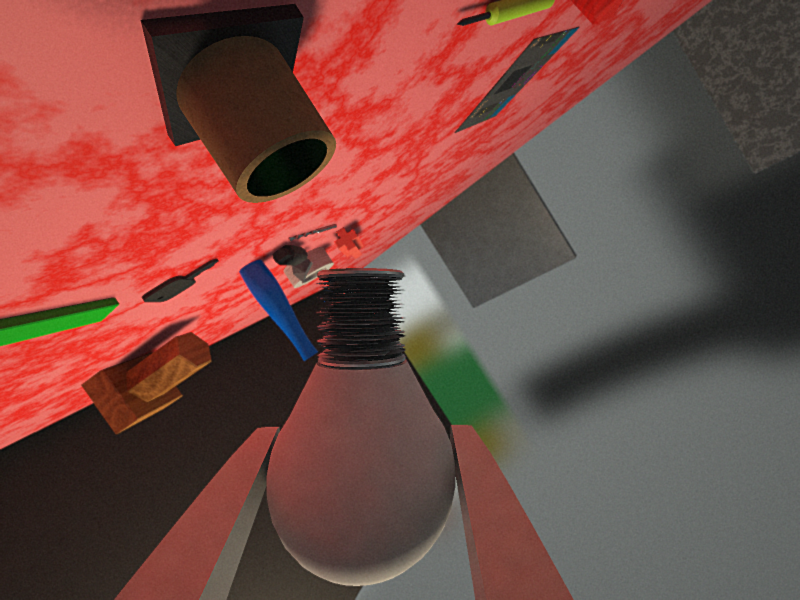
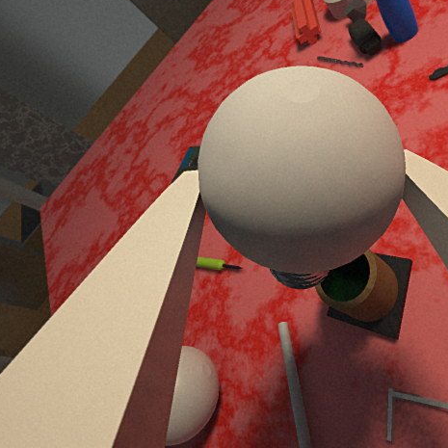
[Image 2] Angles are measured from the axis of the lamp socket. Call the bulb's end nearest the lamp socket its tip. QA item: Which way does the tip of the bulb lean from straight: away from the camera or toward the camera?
The tip leans 25° away from the camera.

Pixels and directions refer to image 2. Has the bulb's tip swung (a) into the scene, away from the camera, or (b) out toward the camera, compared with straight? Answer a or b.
a

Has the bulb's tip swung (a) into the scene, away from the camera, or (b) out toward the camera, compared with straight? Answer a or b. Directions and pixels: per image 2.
a

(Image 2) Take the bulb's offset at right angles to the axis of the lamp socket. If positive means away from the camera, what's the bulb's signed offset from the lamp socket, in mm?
-2.5 mm

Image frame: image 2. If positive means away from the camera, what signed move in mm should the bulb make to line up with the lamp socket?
+2.5 mm

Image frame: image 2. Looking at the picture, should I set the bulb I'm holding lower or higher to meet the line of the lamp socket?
higher

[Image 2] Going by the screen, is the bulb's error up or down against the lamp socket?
The error is down on the screen.

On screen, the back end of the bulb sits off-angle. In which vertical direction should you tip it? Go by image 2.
Down

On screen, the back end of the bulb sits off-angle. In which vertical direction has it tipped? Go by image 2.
Up
